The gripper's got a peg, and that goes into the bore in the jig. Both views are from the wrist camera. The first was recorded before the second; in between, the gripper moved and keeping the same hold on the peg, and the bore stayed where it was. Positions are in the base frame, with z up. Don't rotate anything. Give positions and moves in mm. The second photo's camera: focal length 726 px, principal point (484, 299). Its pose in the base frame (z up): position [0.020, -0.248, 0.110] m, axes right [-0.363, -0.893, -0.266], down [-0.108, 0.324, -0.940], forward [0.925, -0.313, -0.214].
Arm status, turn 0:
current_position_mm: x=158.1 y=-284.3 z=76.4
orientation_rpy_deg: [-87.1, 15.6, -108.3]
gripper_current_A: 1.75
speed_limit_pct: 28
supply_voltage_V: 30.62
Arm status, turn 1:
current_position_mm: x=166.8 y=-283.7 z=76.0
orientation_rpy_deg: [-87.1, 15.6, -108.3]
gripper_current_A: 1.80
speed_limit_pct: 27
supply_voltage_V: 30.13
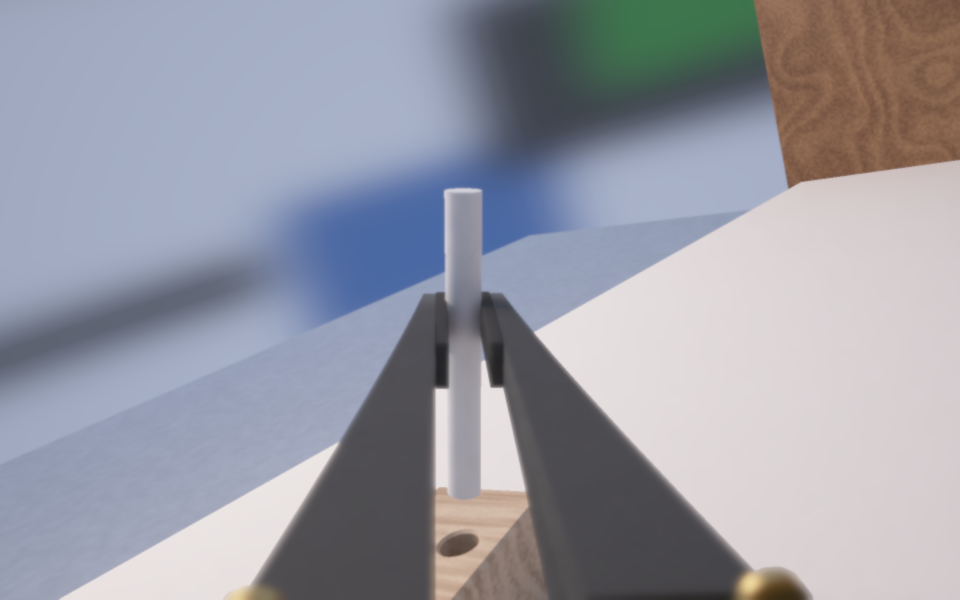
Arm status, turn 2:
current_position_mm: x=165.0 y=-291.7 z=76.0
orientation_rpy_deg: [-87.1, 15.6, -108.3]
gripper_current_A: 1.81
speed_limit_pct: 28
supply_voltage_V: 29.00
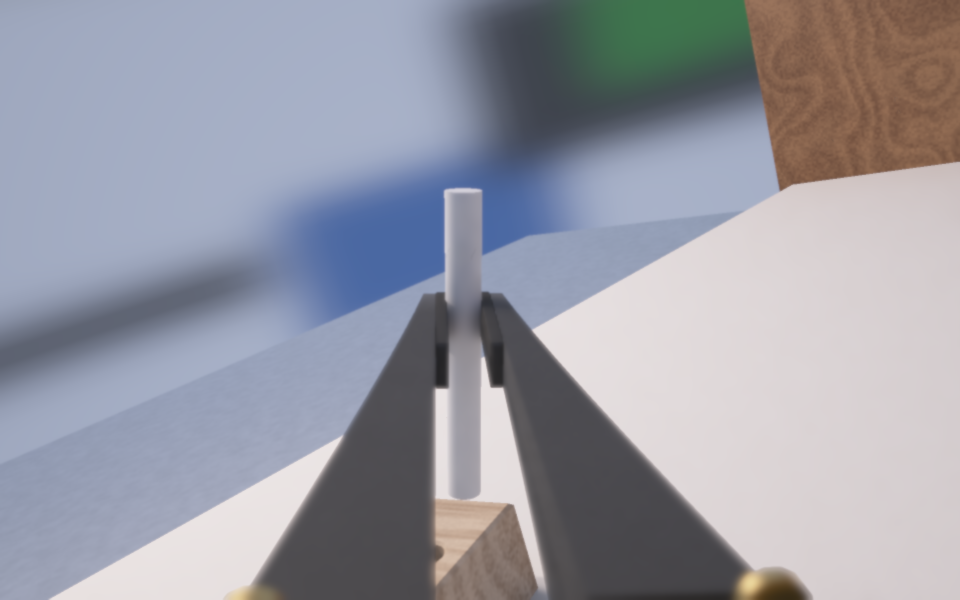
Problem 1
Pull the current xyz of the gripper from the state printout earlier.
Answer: x=165.0 y=-291.7 z=76.0
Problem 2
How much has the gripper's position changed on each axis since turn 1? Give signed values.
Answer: x=-1.8 y=-8.0 z=0.0
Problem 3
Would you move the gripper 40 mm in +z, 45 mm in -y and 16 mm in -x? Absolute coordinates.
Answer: x=149.0 y=-336.7 z=116.0
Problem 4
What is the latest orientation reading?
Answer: [-87.1, 15.6, -108.3]
